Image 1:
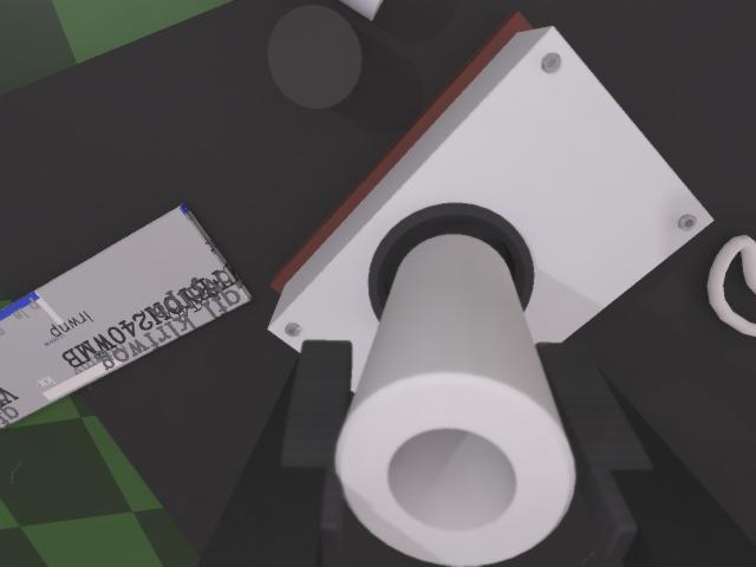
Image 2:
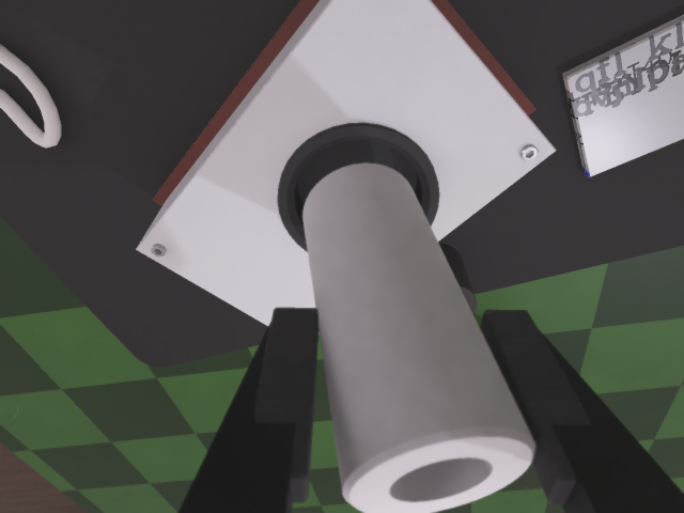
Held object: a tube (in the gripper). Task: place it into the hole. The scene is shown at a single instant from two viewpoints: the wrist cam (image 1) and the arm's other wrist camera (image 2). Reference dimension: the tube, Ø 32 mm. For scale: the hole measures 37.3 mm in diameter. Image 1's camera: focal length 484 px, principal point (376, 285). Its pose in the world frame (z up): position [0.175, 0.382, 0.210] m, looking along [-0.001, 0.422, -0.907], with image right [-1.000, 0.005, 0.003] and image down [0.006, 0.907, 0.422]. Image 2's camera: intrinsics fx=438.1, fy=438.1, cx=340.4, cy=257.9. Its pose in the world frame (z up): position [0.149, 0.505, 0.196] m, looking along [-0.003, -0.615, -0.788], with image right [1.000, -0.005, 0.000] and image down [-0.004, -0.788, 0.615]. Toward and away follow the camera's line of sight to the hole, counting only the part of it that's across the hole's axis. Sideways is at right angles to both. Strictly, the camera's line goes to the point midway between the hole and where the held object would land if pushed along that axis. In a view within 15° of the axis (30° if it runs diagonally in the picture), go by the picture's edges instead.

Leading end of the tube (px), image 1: (452, 291)
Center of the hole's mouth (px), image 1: (450, 285)
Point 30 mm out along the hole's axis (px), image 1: (469, 342)
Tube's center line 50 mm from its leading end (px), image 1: (451, 390)
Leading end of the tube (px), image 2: (359, 213)
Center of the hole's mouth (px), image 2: (358, 204)
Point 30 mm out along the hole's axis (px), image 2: (362, 270)
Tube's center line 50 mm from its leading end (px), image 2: (405, 363)
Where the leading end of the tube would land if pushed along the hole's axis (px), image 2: (359, 205)
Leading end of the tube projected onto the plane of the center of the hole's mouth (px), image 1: (450, 284)
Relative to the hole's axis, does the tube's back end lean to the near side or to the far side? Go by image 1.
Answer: Near side
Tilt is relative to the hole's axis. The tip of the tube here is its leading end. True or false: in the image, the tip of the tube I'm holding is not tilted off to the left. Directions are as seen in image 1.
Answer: True
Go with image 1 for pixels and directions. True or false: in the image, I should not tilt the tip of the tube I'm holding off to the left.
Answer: False
